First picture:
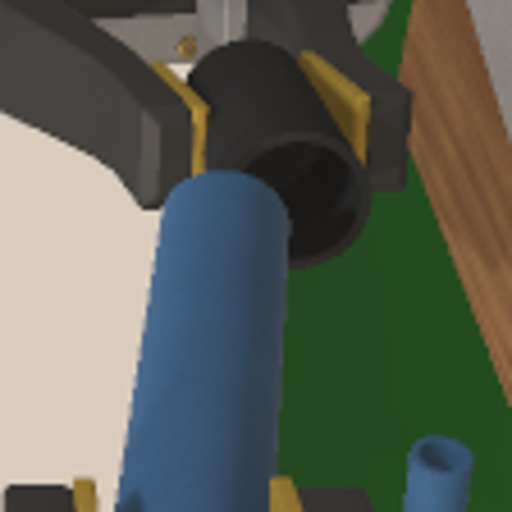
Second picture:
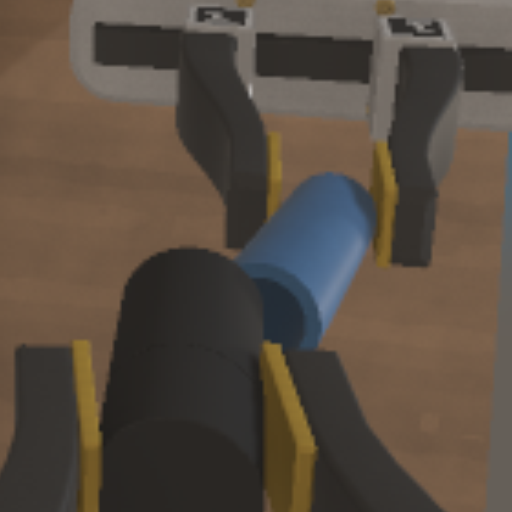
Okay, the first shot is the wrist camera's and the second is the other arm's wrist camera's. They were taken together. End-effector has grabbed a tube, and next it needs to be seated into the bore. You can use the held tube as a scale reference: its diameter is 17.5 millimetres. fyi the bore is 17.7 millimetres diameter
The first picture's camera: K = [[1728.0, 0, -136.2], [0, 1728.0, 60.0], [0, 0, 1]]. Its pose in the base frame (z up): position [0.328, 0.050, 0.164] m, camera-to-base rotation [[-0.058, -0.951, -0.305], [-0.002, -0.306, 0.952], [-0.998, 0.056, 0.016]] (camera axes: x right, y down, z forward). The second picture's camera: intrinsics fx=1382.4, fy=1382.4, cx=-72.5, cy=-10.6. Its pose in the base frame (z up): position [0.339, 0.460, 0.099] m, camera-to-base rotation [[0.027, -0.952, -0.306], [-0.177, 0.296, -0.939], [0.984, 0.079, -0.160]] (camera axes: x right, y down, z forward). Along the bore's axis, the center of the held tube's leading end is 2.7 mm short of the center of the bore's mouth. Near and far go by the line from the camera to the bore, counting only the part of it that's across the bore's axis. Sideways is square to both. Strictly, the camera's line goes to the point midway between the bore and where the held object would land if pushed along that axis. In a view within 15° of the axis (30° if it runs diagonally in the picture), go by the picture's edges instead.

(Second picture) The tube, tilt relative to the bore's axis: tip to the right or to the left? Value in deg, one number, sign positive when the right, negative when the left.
-11
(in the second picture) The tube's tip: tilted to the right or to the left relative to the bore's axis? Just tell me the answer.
Left
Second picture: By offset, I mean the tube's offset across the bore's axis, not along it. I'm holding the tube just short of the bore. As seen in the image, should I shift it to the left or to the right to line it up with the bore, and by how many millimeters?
To the left, 10 mm
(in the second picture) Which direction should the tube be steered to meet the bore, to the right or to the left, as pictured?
It should be steered to the left.
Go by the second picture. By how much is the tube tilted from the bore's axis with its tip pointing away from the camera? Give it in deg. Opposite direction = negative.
-13
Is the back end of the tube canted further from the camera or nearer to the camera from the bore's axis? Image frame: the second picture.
Further
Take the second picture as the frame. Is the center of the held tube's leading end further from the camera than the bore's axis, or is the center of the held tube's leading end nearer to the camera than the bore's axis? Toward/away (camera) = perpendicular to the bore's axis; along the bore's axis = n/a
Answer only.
Further
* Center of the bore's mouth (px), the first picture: [296, 201]
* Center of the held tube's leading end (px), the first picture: [224, 223]
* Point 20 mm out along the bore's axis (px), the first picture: [326, 261]
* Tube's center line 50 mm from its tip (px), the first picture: [197, 476]
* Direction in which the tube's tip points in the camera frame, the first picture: [0.24, -0.50, 0.83]
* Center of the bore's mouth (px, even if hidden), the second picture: [191, 310]
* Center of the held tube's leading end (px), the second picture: [261, 320]
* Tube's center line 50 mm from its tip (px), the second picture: [312, 244]
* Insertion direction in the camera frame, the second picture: [-0.22, 0.29, -0.93]
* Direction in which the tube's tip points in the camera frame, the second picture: [-0.41, 0.06, -0.91]
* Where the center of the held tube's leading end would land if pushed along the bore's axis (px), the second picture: [261, 330]
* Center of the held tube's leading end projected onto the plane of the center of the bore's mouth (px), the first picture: [221, 215]
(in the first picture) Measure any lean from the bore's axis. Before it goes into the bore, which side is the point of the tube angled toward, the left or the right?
It's angled toward the right.
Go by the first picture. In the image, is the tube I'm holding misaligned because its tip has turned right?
Yes
